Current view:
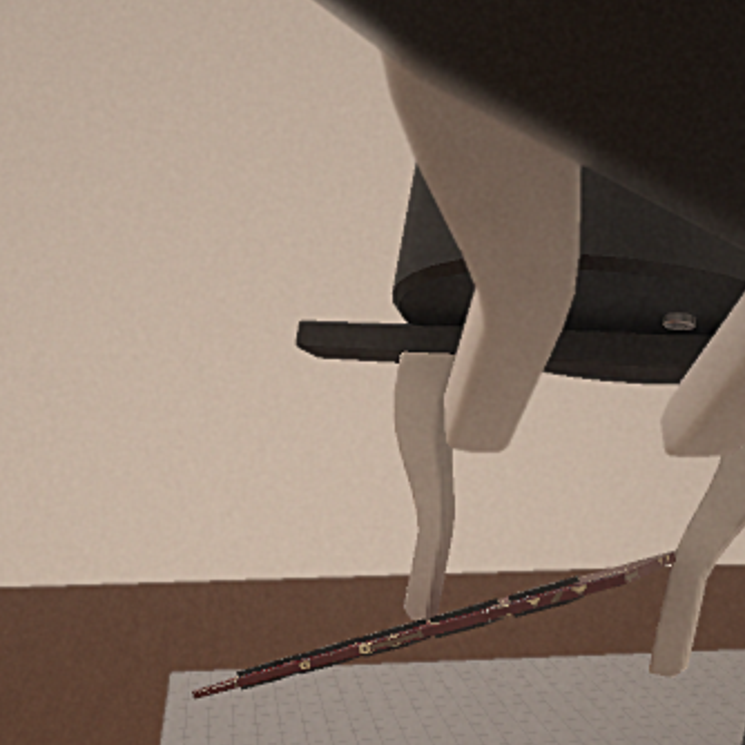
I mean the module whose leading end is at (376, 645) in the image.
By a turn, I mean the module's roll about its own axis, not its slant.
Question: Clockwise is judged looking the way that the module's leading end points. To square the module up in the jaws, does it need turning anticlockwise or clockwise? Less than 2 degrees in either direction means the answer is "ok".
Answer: Anticlockwise
